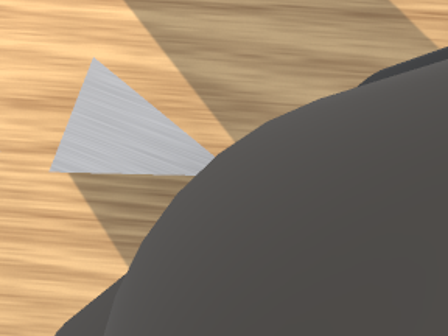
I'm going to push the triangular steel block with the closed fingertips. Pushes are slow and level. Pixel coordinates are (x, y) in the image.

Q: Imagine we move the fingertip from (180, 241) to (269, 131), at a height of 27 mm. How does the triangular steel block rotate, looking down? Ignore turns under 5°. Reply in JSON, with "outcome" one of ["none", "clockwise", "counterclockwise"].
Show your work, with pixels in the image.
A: In the image, it goes mostly up.
The center of mass is at (129, 135).
The push's line passes right of the center of mass.
Pushing up, right of the center of mass, turns it counterclockwise.
Answer: {"outcome": "counterclockwise"}
